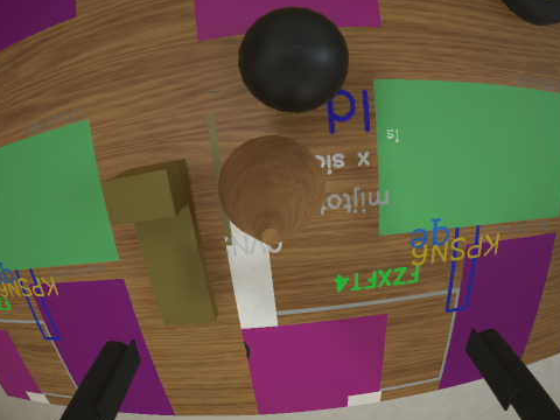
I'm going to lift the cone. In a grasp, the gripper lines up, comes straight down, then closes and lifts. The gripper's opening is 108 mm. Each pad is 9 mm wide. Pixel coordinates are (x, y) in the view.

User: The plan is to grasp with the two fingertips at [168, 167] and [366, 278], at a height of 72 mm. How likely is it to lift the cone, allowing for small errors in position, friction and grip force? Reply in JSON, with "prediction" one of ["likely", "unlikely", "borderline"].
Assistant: {"prediction": "likely"}
